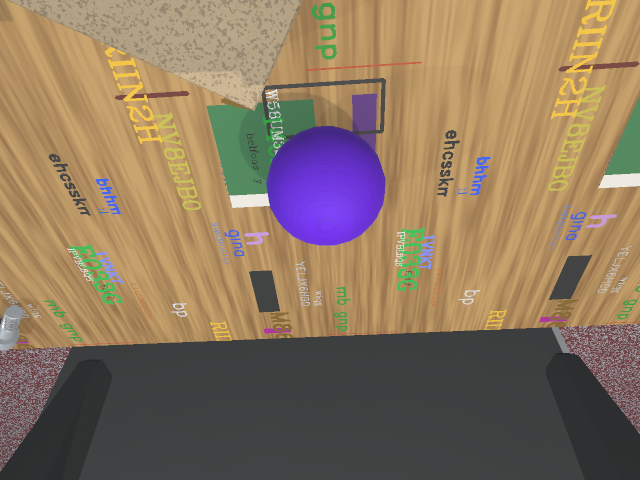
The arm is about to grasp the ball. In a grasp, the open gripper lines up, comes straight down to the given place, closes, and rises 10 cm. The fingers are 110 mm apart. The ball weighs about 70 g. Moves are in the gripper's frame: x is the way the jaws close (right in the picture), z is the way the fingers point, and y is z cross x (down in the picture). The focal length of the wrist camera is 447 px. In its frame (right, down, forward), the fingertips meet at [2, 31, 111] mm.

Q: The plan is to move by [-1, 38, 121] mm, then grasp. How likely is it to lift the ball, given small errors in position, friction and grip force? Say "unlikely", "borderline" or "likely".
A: likely

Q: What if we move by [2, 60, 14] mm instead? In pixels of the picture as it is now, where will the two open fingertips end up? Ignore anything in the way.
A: [182, 420] and [485, 417]

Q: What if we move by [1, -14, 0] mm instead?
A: [88, 334] and [573, 327]

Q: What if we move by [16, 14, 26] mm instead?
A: [201, 317] and [554, 311]

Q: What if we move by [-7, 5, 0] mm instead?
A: [86, 377] and [515, 371]

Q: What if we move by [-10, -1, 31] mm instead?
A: [110, 273] and [478, 267]
